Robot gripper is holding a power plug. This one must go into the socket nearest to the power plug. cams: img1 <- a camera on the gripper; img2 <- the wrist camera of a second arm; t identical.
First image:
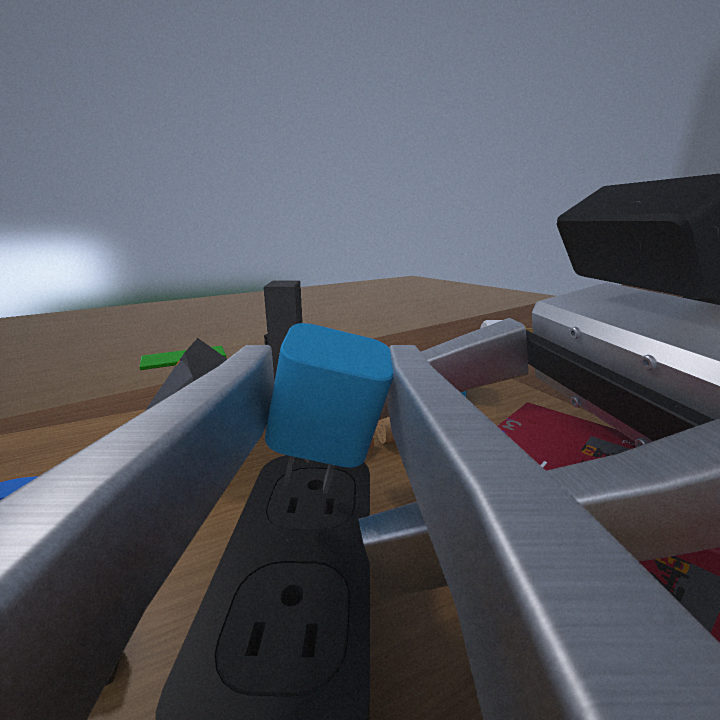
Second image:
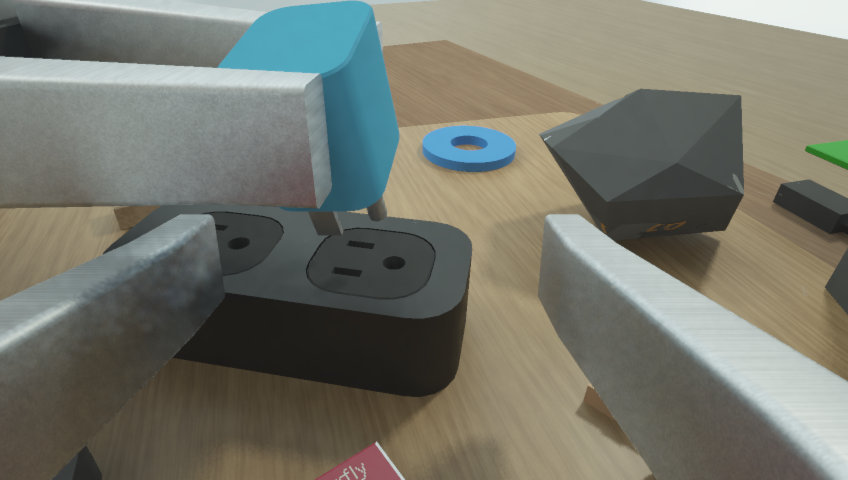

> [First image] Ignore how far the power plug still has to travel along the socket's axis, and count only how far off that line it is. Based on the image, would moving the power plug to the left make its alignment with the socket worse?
Yes

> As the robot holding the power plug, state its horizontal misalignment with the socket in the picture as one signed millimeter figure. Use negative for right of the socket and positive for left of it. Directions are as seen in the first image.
+1.1 mm

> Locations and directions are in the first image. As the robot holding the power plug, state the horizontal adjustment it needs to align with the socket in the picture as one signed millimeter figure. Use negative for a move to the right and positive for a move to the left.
-1.1 mm

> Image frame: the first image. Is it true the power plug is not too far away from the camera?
Yes

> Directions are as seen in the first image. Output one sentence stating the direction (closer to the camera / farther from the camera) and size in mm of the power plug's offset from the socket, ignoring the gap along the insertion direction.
The power plug is 3.7 mm closer to the camera.

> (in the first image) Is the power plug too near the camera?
Yes

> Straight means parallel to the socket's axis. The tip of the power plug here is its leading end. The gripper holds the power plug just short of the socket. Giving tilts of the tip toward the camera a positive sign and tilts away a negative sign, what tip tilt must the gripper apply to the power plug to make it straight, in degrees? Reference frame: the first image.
+10°

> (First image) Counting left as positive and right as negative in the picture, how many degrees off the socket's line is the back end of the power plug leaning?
-13°
